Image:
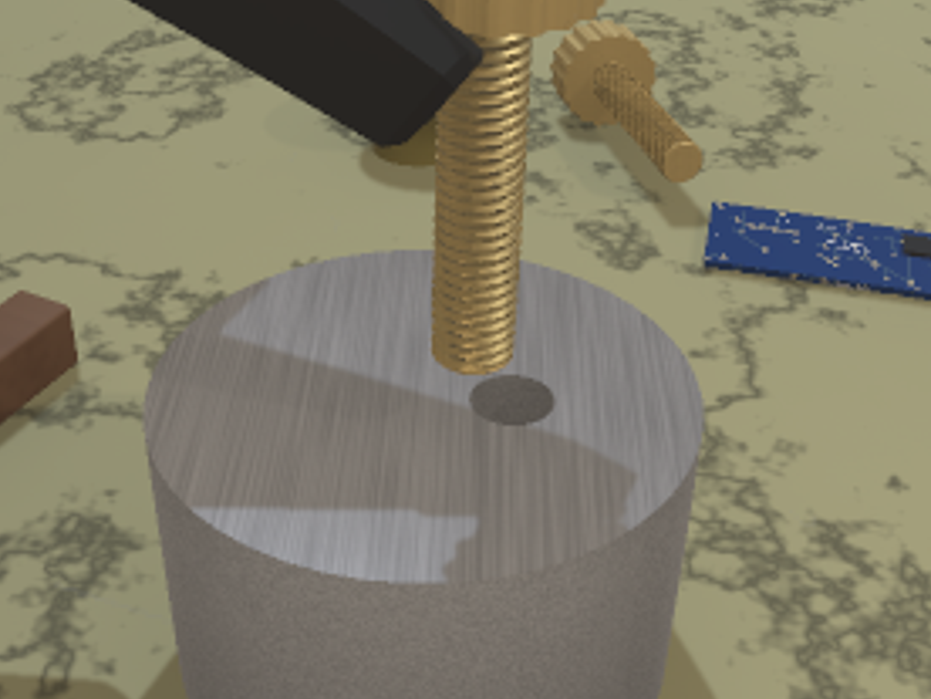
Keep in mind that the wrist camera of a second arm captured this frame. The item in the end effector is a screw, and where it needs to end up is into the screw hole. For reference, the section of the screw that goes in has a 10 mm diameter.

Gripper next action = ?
Shift the screw 5.0 mm to the right and 4.6 mm away from the viewer. Then push it straight in.
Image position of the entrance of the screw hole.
[512, 399]
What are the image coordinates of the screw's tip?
[472, 352]
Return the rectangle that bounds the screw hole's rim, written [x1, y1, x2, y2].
[469, 375, 554, 425]
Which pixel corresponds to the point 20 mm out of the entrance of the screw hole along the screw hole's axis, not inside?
[518, 260]
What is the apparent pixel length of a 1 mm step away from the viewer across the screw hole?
4.7
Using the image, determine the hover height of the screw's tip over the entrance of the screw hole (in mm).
10.0
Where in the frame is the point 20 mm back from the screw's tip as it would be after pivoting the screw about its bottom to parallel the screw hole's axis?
[475, 202]
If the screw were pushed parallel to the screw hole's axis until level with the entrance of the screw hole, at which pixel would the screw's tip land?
[470, 420]
